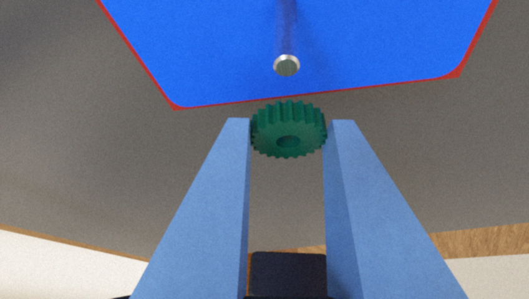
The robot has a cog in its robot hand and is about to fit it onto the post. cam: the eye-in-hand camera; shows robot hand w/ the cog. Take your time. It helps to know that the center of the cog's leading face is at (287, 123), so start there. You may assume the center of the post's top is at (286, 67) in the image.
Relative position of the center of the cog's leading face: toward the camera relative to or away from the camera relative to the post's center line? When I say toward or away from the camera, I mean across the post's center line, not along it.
away
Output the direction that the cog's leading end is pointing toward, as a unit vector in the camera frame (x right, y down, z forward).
[-0.01, -0.88, 0.47]
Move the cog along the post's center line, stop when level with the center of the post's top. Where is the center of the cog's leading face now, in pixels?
(287, 108)
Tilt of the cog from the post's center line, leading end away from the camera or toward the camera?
toward
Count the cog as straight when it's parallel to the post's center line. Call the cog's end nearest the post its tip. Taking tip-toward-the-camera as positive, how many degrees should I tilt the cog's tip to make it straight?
-6 degrees
